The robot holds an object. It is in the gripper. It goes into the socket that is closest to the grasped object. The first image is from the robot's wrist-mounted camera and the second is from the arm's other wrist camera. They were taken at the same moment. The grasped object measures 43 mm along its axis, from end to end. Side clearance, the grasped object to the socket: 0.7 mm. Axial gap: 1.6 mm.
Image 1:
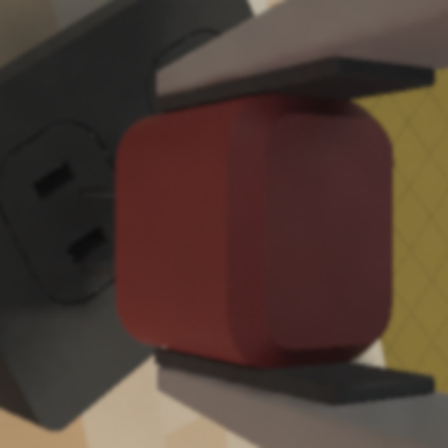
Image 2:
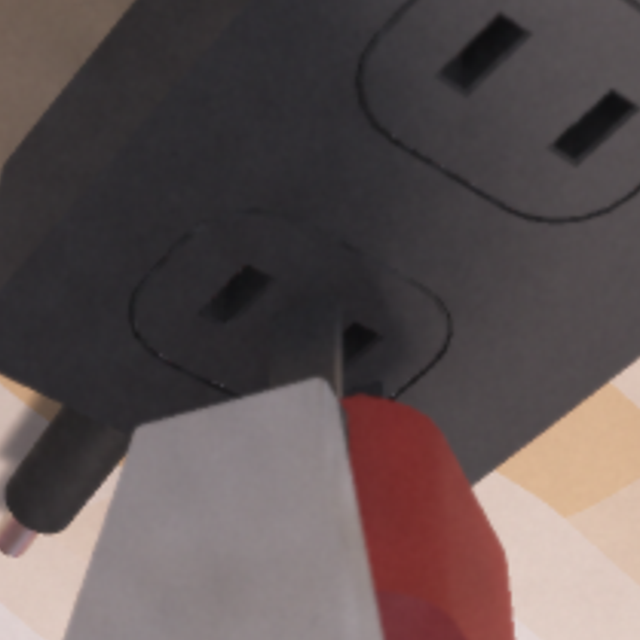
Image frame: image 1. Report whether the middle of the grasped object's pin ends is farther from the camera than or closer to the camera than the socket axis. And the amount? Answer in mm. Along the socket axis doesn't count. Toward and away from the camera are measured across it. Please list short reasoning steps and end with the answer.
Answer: Image 1: tip at [92, 229], socket at [71, 212]
Image 2: tip at [330, 349], socket at [290, 325]
Let g be the gap along the axis, d the offset away from image 1's camera, and s the offset downward in image 1
s ≈ 2.9 mm
In image 1 it looks 3.3 mm out along the axis: 0.59 g + 0.81 d - 0.02 s = 3.3
In image 2 it looks 2.2 mm out along the axis: 0.72 g - 0.28 d + 0.64 s = 2.2
Solving: g = 1.6 mm, d = 3.0 mm
Final answer: 3.0 mm farther
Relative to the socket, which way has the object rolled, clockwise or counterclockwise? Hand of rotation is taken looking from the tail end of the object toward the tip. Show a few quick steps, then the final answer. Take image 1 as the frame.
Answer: Across its tip, its midline runs from [92, 272] to [92, 187]
Matched to the socket, that would run from [109, 265] to [74, 193]
So it's rolled about 31° clockwise
Final answer: Clockwise
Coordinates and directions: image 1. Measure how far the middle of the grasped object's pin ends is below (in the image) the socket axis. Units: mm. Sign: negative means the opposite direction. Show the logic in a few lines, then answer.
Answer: Tip at [92, 229], socket at [71, 212]
Gap along the axis ≈ 1.6 mm
Pushed straight in, it lands at [86, 229]
Its miss has a component of 17.2 px down in the image
Scale that way ≈ 5.89 px/mm
Offset = 17.2 / 5.89 = 2.9 mm
Final answer: +2.9
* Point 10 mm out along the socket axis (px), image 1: [110, 211]
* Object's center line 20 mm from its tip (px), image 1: [181, 230]
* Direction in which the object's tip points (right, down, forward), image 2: [-0.02, -0.68, 0.73]
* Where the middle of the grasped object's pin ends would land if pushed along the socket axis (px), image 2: [330, 337]
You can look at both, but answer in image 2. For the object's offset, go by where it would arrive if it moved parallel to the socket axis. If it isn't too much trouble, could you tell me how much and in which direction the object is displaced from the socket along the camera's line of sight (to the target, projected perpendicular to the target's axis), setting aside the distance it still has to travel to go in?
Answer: 1.6 mm away from the camera
